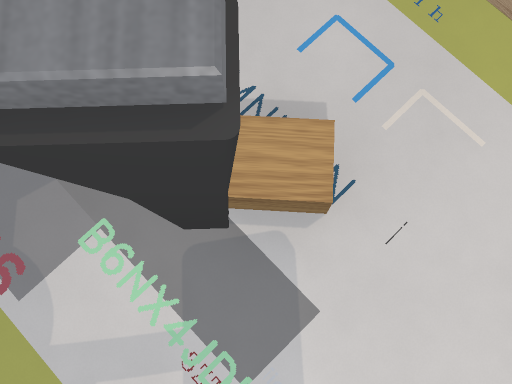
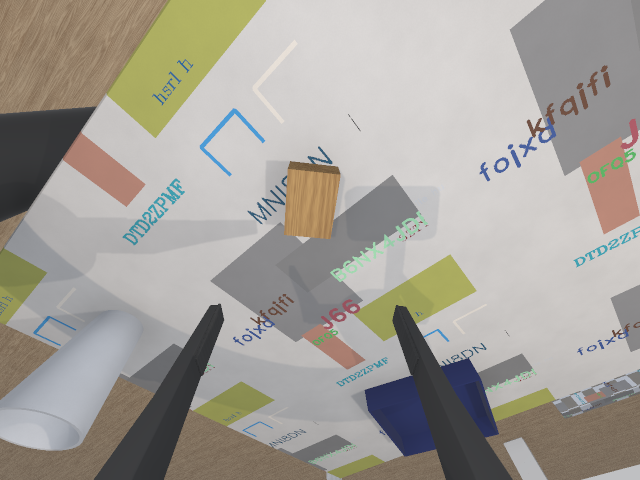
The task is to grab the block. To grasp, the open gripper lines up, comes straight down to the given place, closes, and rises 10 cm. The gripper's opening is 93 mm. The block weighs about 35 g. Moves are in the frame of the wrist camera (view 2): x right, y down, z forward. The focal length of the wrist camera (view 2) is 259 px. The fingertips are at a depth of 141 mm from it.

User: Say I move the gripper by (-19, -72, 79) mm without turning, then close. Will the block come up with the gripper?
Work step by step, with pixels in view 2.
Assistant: Open fingertips: (235, 200) and (345, 202)
Their height above the table: 16 mm
Way in: clear.
The fingers overlap it by 8 mm from their tips.
Width at the pads: 40 mm
Once gripped, the pads press on it head-on.
Weight: about 35 g
Center of mass: (310, 201), 1 mm horizontally from the middle of where it's gripped
The pads can hold that.
Answer: Yes

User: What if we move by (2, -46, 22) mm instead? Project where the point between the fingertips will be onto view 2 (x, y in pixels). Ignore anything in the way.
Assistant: (314, 228)

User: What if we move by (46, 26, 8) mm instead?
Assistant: (390, 353)
